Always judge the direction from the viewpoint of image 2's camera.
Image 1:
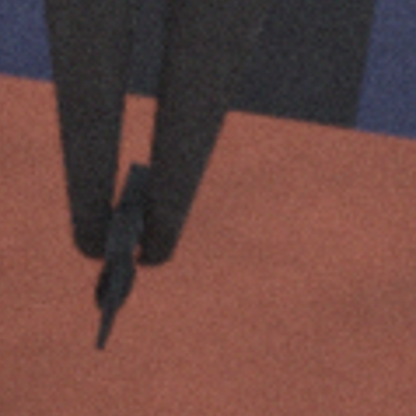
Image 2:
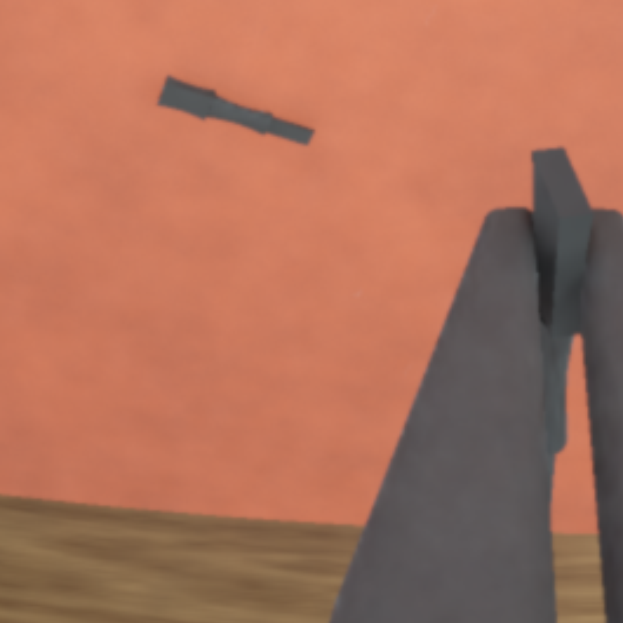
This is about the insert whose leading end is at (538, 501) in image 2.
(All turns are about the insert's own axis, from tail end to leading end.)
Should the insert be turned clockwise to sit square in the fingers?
yes

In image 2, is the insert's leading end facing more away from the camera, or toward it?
away

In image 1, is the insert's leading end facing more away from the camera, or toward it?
toward
